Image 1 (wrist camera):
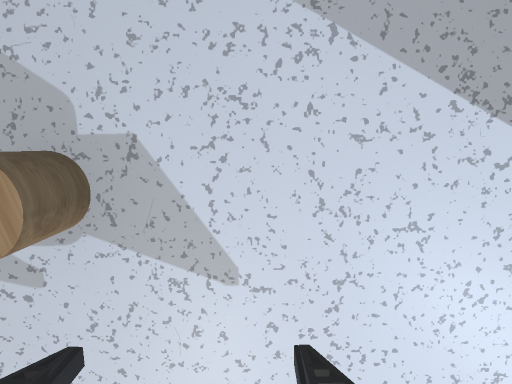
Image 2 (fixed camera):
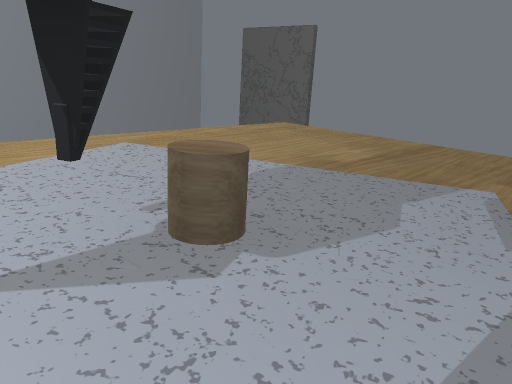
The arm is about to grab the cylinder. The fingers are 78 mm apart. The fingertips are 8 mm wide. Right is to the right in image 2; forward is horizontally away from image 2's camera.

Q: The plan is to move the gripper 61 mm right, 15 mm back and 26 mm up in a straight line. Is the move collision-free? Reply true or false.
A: true
